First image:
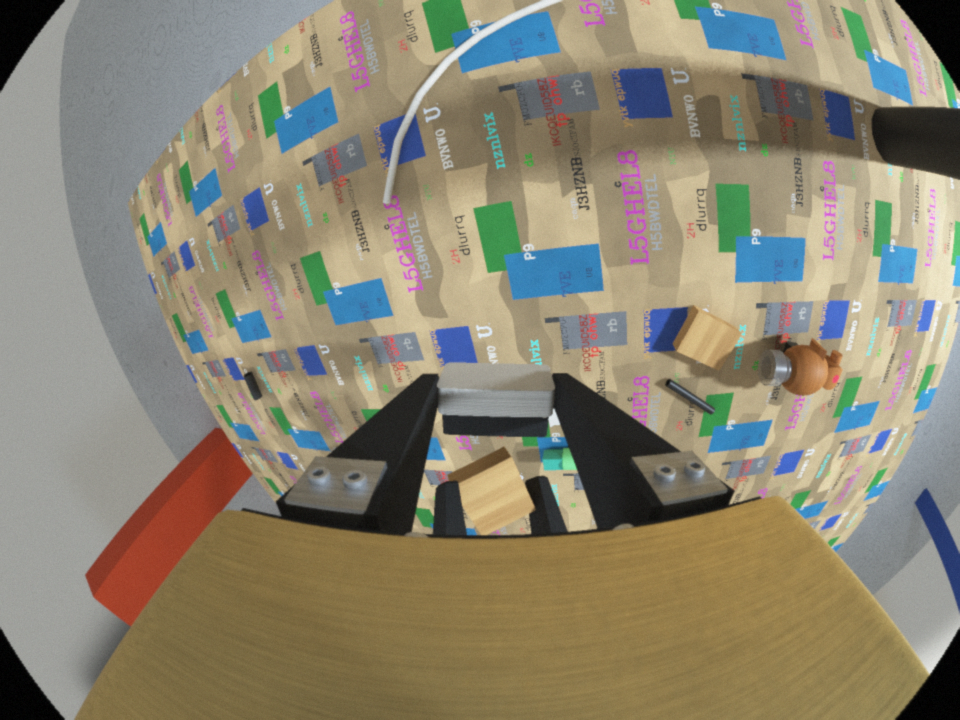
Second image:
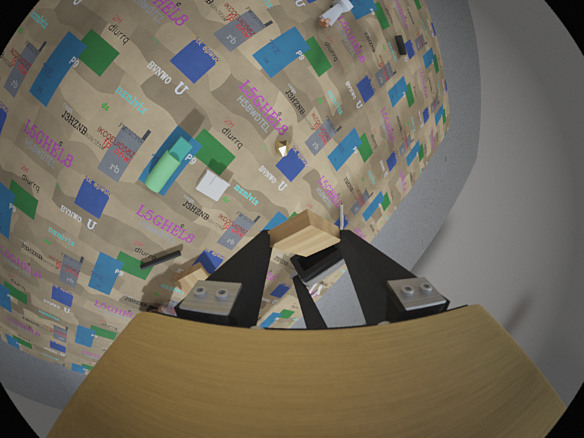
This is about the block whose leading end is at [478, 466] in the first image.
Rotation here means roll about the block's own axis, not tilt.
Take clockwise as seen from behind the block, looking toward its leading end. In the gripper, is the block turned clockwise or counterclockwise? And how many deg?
counterclockwise, 14°
